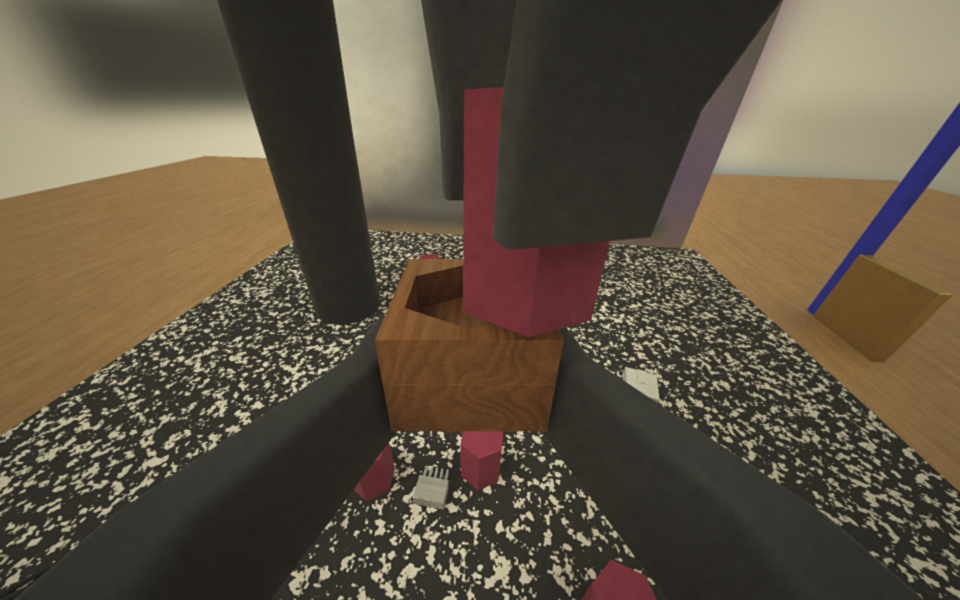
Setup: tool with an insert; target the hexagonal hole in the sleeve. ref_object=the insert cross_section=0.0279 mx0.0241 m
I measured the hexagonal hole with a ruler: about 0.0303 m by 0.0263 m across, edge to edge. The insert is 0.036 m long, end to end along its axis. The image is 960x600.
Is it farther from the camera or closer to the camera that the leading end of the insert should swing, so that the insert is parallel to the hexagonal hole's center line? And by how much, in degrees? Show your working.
If it were straight, the insert would be seen about 61° from end-on
It's seen about 63° from end-on
Its tail end leans 63 - 61 = 2° farther from the camera, so its leading end points closer to the camera
Answer: 2 deg farther

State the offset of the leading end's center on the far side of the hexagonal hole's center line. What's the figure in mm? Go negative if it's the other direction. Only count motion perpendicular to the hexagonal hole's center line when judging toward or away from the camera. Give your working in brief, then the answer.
Leading end at [524, 299], hexagonal hole at [469, 290]
Gap along the axis ≈ 0.8 mm
Pushed straight in, it lands at [524, 302]
Its miss has a component of 9.2 px closer to the camera
Scale that way ≈ 2.21 px/mm
Offset = 9.2 / 2.21 = 4.2 mm
Answer: -4.2
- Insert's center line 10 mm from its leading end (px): [529, 253]
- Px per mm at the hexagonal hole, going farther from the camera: 2.1
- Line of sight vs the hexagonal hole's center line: 62 deg
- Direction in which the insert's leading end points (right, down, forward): [-0.02, 0.88, 0.48]
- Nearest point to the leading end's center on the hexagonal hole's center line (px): [469, 287]
